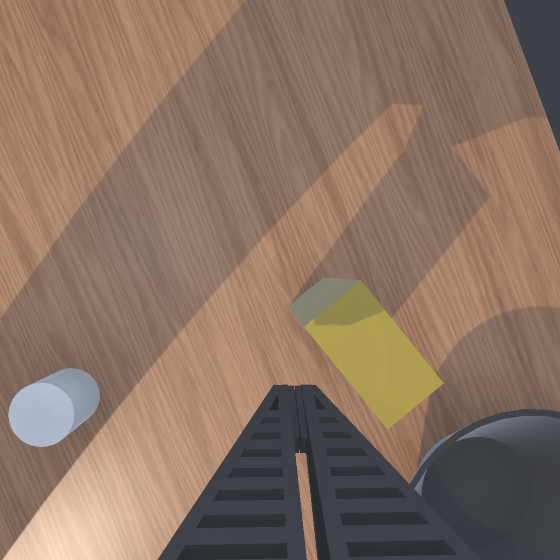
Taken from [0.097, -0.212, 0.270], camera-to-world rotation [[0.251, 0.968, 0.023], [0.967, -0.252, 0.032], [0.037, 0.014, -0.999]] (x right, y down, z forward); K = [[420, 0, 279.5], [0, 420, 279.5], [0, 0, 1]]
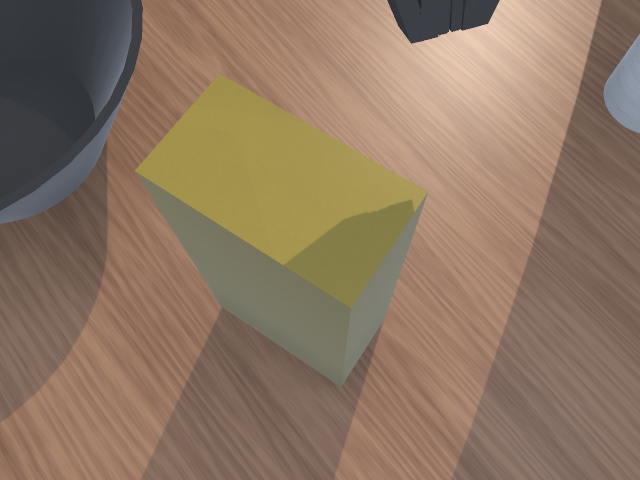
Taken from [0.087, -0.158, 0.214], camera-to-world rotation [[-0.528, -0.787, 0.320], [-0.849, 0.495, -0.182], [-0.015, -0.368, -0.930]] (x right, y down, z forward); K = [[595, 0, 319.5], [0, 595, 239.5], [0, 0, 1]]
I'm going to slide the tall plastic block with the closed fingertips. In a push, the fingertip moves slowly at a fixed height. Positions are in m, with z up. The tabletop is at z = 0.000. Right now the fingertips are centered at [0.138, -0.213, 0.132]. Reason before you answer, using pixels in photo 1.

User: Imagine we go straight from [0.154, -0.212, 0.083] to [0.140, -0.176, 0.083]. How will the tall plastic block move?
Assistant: Center of mass: [347, 335]
Path: [296, 397] to [366, 345]
The push is 0.083 m up, and the edge of the base is 0.014 m past the center of mass.
Tipping takes table friction over about 0.2, and most tables have more.
Answer: It starts to tip over.
